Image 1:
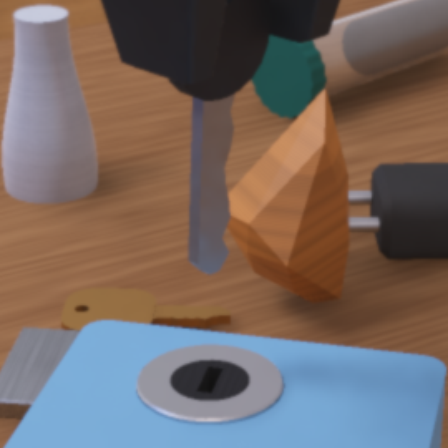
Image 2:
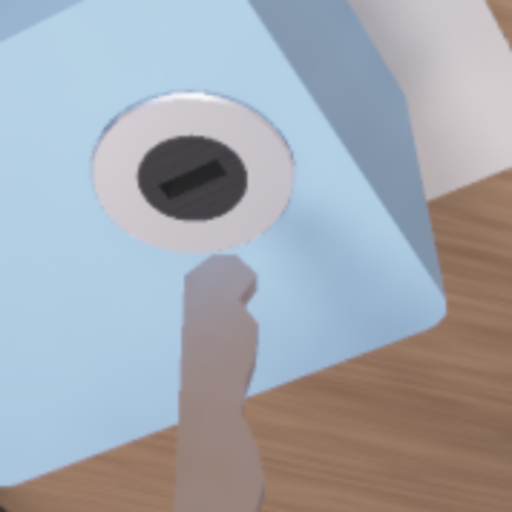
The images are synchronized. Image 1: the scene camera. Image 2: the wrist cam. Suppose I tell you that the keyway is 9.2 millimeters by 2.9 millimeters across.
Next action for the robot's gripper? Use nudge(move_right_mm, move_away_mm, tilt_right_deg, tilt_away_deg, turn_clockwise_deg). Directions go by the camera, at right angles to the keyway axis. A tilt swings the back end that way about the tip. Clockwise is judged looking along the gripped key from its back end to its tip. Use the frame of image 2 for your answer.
nudge(-4.7, 5.0, -2, -1, -30)
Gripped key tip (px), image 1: (209, 270)
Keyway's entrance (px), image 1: (209, 379)
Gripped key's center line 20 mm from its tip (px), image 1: (213, 168)
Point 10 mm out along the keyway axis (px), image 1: (209, 332)
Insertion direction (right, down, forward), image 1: [0.00, 0.88, 0.47]
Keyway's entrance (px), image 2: (192, 179)
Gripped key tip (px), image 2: (224, 262)
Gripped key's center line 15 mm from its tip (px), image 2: (224, 375)
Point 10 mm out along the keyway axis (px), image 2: (187, 233)
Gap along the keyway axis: 19.3 mm
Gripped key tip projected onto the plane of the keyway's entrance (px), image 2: (230, 152)
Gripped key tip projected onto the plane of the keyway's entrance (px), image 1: (210, 361)

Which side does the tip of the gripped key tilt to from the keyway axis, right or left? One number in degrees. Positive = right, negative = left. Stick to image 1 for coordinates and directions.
-2

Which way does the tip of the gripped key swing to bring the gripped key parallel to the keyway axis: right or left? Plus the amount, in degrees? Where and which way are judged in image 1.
2° right
